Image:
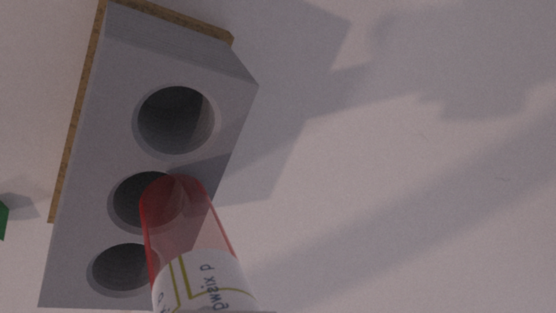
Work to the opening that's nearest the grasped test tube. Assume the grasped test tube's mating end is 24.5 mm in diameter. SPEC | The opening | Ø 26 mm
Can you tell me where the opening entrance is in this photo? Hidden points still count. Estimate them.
[150, 203]
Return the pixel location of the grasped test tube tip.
[174, 202]
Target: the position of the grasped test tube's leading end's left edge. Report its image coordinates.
[142, 208]
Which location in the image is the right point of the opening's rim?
[186, 197]
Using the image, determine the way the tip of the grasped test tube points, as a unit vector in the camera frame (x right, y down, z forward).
[-0.36, -0.38, 0.85]
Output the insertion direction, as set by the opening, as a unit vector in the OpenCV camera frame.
[-0.31, -0.50, 0.81]
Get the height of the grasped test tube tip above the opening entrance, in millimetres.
5 mm
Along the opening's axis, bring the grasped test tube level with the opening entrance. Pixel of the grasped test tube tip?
[172, 195]
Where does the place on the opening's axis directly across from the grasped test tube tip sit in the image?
[151, 211]
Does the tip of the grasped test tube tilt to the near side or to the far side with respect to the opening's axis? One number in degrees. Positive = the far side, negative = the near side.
7
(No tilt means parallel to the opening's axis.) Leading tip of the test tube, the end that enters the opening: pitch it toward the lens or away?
Toward the lens
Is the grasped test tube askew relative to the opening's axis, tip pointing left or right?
Left
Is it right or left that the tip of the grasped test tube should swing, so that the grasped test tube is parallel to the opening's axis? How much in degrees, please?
Right, 3°
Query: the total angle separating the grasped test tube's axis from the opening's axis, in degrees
8°
